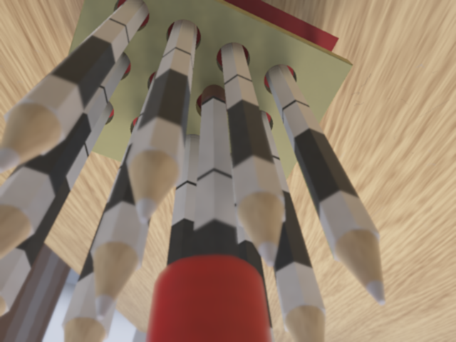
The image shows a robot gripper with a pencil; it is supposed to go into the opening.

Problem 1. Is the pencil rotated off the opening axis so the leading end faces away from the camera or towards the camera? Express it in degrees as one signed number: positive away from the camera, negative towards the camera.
2
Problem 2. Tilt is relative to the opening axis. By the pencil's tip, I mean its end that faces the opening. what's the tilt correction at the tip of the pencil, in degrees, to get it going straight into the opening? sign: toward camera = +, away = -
+2°
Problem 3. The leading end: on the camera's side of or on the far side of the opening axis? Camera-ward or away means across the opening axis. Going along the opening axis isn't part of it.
Camera's side
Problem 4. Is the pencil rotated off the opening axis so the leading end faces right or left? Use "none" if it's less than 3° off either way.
none
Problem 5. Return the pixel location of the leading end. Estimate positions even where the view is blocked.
(214, 95)
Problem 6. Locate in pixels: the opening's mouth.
(211, 105)
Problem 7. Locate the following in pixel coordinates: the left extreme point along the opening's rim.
(195, 106)
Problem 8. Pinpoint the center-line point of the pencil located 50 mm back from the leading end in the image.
(214, 155)
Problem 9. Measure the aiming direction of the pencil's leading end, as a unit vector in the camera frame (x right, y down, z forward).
[-0.03, -0.43, 0.90]
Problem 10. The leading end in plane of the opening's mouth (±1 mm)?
Yes
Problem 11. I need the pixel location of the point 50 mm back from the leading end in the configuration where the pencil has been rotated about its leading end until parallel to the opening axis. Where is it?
(216, 162)
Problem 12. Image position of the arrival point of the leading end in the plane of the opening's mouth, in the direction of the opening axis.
(214, 95)
